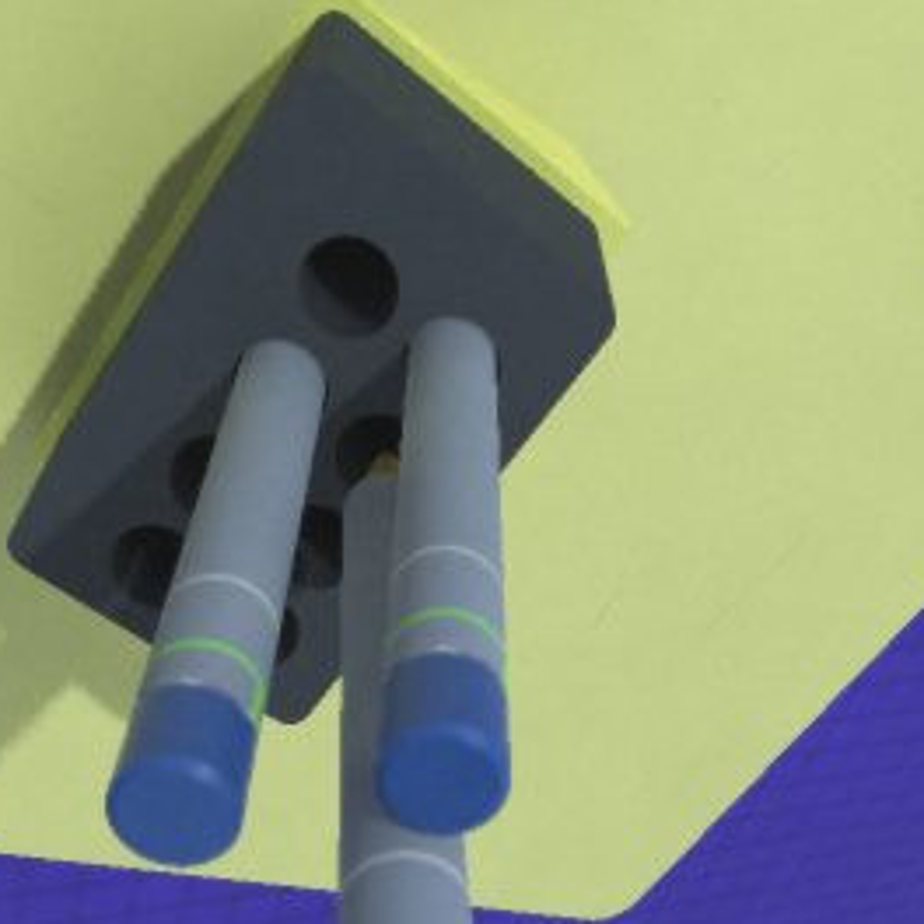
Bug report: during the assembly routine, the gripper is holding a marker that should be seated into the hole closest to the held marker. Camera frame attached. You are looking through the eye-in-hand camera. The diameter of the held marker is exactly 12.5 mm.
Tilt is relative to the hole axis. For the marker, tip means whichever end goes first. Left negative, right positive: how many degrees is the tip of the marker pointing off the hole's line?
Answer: -3°
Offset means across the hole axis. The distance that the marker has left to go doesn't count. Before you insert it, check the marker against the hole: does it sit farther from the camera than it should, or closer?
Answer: Closer
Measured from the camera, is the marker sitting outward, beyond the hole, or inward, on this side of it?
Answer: Inward
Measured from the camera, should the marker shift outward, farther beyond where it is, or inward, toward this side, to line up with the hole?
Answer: Outward
